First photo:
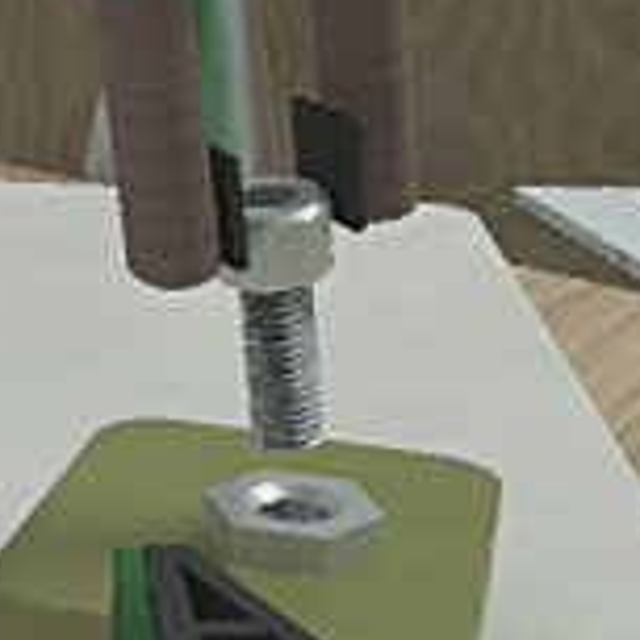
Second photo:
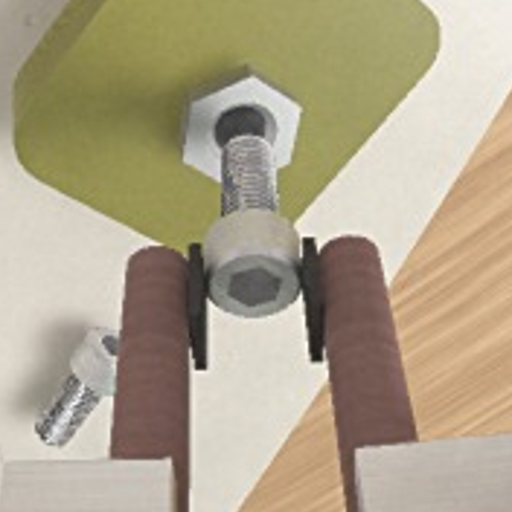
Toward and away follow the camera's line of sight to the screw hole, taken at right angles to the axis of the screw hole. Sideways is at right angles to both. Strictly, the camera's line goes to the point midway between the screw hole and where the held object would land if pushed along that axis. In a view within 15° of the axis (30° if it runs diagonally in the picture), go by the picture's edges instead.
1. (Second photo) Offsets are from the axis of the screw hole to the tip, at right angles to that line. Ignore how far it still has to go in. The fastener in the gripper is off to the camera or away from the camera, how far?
To the camera, 1.4 mm.
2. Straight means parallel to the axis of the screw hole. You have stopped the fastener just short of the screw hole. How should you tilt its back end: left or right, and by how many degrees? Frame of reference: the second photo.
Right, 13°
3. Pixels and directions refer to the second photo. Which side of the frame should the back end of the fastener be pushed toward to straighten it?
Right
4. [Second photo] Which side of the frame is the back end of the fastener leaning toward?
Left
